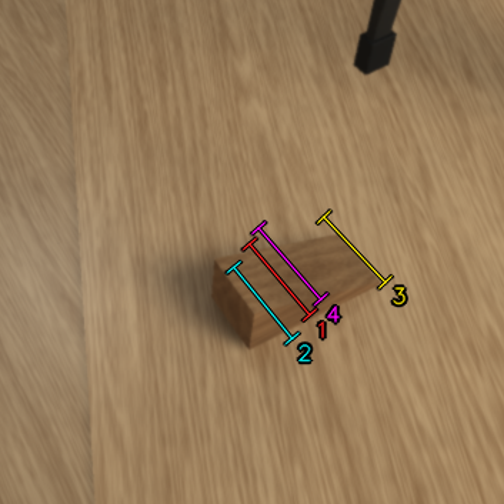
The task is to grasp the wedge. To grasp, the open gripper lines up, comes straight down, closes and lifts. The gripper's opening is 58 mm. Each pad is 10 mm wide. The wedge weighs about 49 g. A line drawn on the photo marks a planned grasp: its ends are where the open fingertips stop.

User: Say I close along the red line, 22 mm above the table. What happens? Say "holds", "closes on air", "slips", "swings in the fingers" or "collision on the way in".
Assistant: holds
